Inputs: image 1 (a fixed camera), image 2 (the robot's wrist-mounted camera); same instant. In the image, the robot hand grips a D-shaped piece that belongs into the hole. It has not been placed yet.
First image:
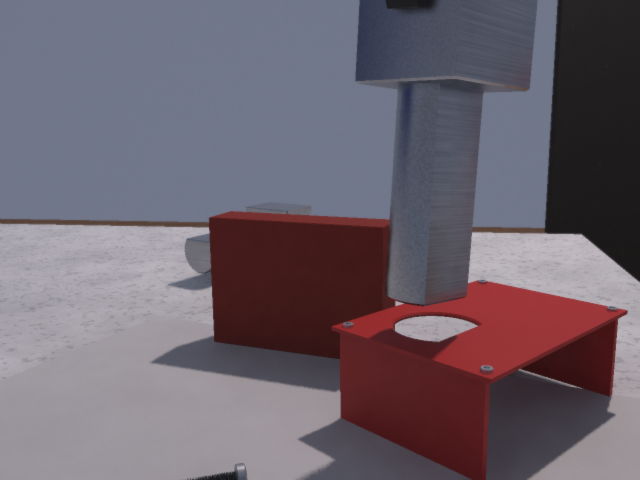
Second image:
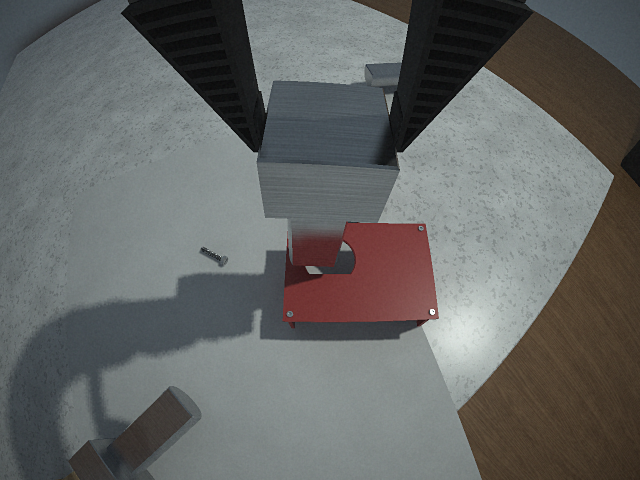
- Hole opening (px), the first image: [437, 325]
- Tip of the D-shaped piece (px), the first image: [426, 297]
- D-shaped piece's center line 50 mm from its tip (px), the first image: [434, 185]
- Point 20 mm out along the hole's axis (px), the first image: [438, 284]
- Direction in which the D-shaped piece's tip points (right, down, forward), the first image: [-0.05, 0.99, 0.14]
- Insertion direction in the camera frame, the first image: [0.01, 0.98, 0.19]
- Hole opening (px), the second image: [329, 259]
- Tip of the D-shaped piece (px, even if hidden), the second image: [313, 253]
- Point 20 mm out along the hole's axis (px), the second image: [330, 248]
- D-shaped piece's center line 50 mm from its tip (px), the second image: [317, 219]
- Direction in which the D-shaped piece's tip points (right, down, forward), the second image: [-0.07, 0.46, 0.89]
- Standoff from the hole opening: 16.8 mm
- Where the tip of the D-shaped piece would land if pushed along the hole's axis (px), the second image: [314, 262]
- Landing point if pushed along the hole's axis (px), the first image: [425, 333]
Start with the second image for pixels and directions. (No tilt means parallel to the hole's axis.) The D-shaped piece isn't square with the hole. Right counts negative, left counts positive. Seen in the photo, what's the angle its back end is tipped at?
-5°
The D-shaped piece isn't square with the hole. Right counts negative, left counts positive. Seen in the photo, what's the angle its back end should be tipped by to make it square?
5°
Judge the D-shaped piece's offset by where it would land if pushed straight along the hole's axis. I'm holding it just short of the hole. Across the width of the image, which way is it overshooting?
To the left.
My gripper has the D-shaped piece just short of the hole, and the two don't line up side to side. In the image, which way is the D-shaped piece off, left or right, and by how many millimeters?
Left, 12.5 mm
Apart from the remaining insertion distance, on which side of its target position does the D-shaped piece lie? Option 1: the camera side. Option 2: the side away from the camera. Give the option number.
1
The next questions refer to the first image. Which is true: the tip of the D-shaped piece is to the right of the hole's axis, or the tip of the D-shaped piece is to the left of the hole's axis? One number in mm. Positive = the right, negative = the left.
-5.1
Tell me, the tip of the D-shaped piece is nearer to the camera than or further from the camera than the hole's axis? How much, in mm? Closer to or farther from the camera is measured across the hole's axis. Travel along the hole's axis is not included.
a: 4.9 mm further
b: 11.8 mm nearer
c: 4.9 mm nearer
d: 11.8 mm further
b
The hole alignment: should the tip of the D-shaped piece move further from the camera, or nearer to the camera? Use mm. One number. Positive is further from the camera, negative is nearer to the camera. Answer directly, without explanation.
11.8
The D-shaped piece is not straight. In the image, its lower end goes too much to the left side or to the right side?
left
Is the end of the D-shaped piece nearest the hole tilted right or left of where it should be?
left
